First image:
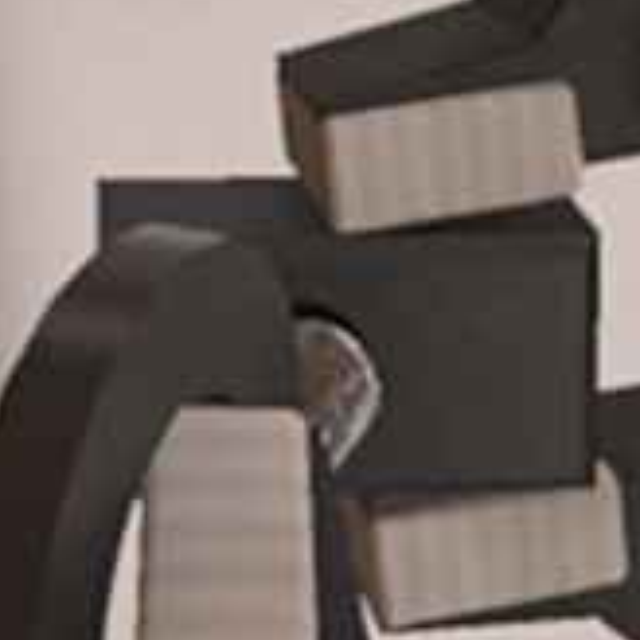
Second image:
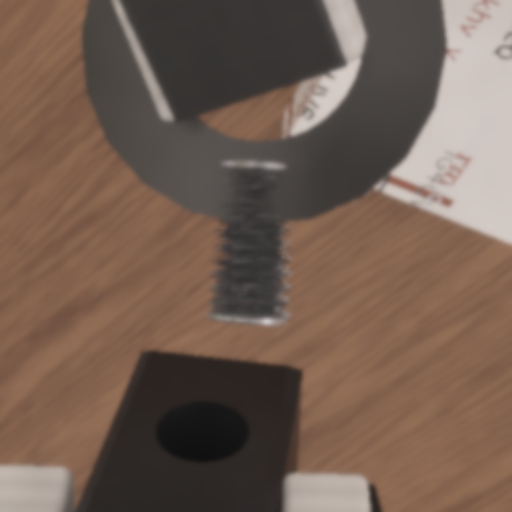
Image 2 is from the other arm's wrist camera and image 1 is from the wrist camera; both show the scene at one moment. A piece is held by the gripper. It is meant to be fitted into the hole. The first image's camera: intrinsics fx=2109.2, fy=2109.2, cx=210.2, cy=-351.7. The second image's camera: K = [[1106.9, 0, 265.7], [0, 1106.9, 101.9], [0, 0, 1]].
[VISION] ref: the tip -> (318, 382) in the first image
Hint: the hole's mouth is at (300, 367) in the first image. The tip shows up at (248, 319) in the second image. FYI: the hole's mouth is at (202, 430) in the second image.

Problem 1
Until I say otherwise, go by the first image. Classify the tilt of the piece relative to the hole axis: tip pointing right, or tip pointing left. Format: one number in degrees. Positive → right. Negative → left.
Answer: 26

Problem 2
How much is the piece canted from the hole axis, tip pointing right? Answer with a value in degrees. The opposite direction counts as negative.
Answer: 26

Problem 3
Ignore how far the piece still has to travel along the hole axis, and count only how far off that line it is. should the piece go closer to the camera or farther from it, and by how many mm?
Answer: farther from the camera, 4 mm

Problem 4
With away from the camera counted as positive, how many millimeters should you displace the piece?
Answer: 4 mm
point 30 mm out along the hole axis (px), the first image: (364, 579)
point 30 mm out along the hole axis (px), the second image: (207, 148)
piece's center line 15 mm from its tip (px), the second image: (257, 156)
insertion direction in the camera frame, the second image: [-0.04, 0.93, 0.38]
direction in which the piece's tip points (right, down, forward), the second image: [-0.06, 0.99, -0.09]
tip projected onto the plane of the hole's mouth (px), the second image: (243, 433)
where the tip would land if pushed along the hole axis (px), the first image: (295, 309)
